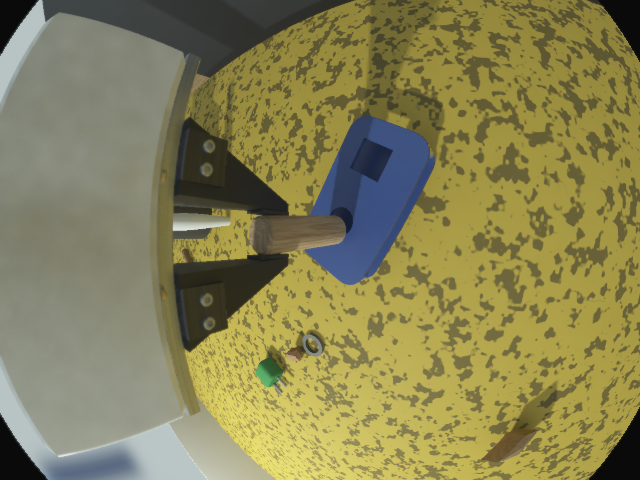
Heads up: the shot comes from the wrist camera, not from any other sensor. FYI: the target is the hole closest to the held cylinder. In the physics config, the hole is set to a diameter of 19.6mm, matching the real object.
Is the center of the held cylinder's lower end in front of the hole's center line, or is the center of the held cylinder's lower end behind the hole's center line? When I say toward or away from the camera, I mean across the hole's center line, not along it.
Behind
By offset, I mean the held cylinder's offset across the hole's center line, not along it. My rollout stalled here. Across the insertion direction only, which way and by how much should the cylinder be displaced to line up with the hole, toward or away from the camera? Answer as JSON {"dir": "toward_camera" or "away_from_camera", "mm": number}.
{"dir": "toward_camera", "mm": 1.7}
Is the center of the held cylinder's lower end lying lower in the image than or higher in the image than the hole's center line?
Lower
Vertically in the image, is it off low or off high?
Low
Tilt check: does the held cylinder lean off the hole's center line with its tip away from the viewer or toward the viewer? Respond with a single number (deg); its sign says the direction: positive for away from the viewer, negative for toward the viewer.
-2
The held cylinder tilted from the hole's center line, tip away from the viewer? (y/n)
No
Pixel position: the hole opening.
[340, 221]
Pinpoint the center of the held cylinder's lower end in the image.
[335, 229]
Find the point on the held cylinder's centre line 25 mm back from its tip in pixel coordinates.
[310, 231]
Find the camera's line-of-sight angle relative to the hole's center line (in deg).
32
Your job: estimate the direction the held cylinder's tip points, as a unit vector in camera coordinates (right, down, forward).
[0.64, -0.06, 0.77]
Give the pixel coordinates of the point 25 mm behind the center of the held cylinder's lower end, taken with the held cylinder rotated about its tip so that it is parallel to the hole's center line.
[311, 231]
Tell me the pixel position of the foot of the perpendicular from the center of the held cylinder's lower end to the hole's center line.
[337, 221]
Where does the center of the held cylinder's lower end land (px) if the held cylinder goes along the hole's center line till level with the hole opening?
[338, 229]
